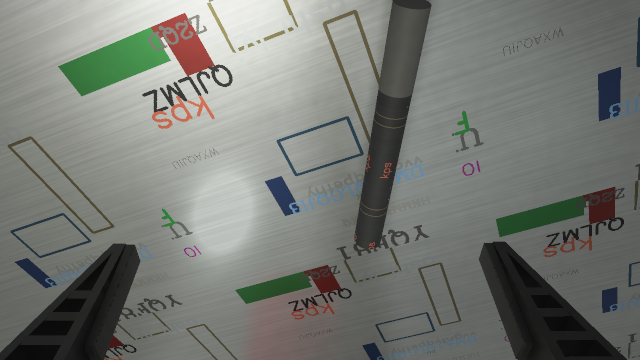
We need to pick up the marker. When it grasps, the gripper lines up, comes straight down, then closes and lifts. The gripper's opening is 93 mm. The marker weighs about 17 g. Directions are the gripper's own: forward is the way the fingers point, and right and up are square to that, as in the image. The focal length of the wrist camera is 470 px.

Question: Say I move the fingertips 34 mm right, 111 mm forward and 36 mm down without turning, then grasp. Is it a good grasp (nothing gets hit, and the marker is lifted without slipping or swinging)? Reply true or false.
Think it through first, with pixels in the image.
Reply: Open fingertips: (284, 137) and (468, 137)
Their height above the table: 7 mm
Way in: clear.
The fingers overlap it by 9 mm from their tips.
Width at the pads: 15 mm
Once gripped, the pads press on it head-on.
Weight: about 17 g
Center of mass: (385, 142), 2 mm horizontally from the middle of where it's gripped
The pads can hold that.
Answer: true

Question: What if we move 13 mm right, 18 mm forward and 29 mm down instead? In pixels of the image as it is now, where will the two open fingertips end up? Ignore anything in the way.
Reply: (210, 272) and (483, 270)

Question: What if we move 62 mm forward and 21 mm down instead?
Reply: (194, 173) and (425, 172)

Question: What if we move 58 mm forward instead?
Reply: (183, 134) and (436, 134)

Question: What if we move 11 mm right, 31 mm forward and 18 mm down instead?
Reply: (206, 221) and (474, 220)

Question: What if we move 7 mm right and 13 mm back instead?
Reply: (152, 291) and (524, 288)

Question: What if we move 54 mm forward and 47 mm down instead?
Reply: (200, 234) and (419, 233)
